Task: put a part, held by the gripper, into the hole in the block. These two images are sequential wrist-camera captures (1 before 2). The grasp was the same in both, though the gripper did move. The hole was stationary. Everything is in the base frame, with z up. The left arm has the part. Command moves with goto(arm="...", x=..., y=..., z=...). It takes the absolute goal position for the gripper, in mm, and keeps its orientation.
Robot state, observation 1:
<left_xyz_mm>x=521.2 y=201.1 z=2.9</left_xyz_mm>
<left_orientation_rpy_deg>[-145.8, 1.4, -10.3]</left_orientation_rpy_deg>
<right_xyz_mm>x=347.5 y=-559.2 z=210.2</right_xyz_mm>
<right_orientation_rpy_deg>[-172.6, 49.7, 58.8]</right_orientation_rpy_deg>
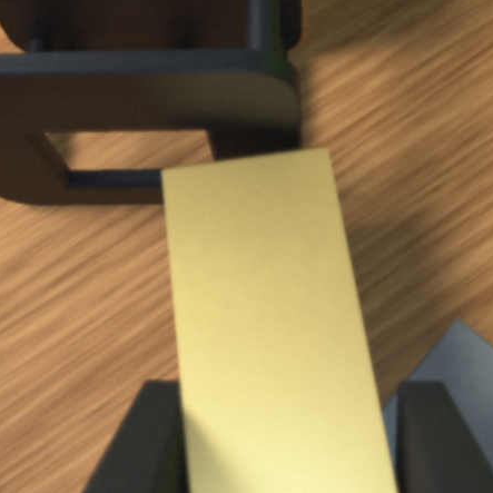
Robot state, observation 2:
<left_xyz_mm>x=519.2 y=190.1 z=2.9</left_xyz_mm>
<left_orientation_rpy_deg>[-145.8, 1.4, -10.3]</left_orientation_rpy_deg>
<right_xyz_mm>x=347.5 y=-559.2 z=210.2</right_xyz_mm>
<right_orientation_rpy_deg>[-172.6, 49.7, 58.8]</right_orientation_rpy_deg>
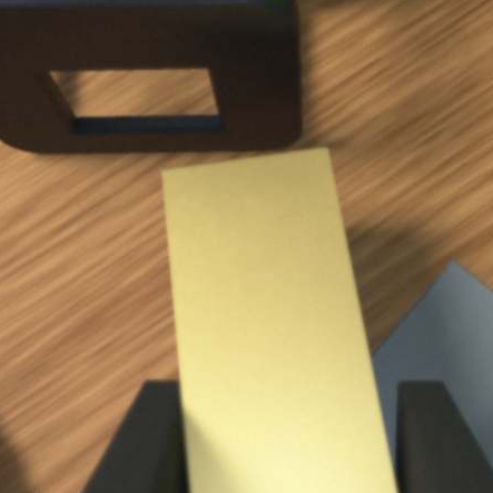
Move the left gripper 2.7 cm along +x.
goto(arm="left", x=546.2, y=190.1, z=2.9)
